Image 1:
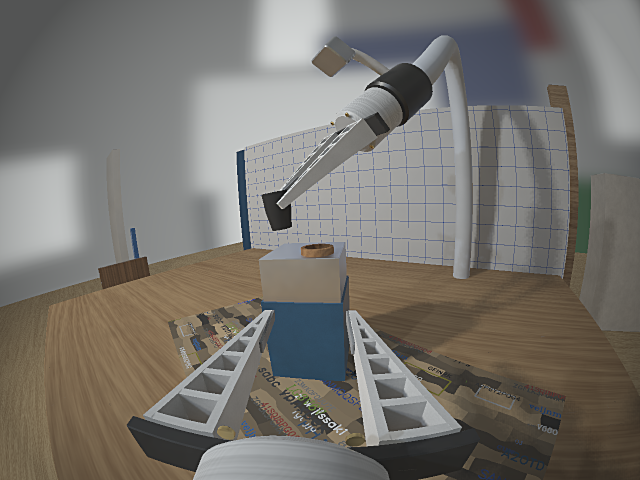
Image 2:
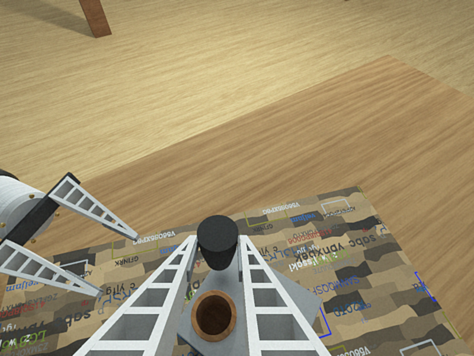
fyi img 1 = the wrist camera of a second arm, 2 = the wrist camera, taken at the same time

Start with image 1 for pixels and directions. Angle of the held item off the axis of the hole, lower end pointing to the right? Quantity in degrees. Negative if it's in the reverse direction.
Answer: 7

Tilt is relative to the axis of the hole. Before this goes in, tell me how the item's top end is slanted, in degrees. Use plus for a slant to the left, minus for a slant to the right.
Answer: +7°

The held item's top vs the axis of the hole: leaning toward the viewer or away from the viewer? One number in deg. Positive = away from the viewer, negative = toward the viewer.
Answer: -2

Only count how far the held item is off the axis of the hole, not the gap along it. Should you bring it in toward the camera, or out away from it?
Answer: Out away from it

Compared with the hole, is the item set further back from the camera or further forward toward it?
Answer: Further forward

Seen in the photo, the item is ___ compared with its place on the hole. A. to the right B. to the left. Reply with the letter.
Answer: B

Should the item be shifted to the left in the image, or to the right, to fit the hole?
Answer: It should be shifted to the right.
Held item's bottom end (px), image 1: [282, 228]
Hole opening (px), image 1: [317, 246]
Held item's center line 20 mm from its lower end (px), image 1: [278, 208]
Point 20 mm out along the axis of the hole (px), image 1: [315, 226]
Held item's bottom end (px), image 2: [219, 258]
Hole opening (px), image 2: [213, 314]
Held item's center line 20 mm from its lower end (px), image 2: [218, 244]
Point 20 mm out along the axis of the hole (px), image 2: [212, 309]
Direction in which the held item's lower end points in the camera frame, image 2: [-0.01, 0.69, 0.72]
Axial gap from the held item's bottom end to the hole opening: 21 mm
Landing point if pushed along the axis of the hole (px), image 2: [220, 267]
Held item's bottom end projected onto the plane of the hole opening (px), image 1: [283, 250]

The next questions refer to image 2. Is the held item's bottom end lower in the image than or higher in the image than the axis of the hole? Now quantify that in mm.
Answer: 34 mm higher

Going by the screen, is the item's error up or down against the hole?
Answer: The error is up on the screen.
